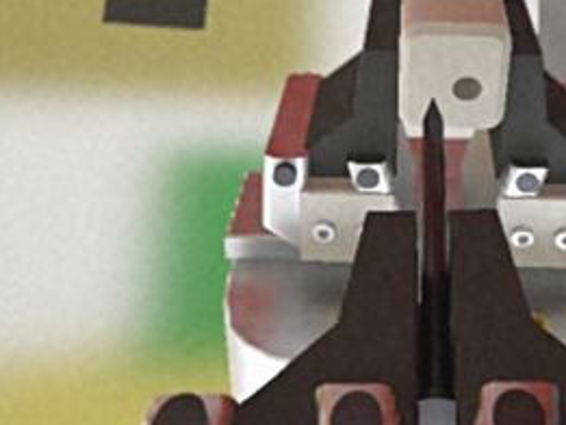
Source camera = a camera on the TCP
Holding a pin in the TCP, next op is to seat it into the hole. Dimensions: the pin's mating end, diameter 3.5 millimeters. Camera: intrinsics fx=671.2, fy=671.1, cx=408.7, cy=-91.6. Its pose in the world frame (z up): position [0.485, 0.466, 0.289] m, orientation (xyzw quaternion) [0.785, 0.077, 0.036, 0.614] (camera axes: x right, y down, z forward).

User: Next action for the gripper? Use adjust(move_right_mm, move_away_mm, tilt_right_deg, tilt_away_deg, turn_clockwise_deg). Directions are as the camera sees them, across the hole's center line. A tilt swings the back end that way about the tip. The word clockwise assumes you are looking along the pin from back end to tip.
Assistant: adjust(5.8, 0.8, 1, -4, 0)
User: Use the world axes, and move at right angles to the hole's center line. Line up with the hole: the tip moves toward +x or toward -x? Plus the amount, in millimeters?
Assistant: +x, 5.8 mm
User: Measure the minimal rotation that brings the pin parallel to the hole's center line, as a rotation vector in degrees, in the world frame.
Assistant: [-4, 0, -1]
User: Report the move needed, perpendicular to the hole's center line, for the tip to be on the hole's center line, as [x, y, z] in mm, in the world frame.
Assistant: [5.8, 0.8, 0.1]
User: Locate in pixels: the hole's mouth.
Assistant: (467, 89)
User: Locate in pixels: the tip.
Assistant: (432, 98)
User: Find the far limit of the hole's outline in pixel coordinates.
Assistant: (467, 101)
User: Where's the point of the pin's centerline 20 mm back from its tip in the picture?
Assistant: (433, 201)
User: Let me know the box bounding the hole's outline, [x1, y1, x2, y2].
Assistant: [451, 76, 482, 101]
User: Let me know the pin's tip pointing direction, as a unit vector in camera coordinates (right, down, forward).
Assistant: [0.02, -0.46, 0.89]
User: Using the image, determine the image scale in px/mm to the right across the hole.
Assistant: 5.9
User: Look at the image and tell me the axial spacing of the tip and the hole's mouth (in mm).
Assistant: 2.8 mm
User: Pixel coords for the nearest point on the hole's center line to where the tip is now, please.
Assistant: (468, 100)
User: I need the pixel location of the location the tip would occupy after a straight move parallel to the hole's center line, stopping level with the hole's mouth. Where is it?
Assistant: (432, 87)
